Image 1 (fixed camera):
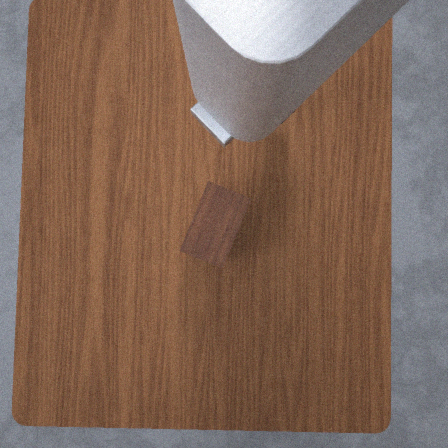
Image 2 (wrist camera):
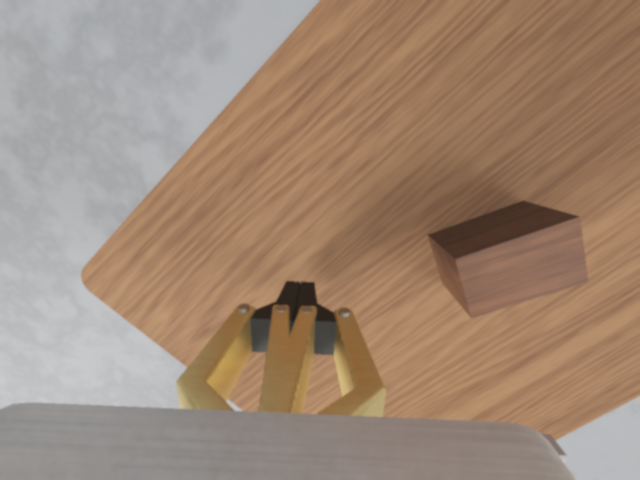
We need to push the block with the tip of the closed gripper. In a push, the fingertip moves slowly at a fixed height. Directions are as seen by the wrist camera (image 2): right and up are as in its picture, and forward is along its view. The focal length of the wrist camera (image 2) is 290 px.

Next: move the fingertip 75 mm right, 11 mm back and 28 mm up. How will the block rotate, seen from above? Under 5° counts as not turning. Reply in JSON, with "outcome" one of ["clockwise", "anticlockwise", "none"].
{"outcome": "clockwise"}
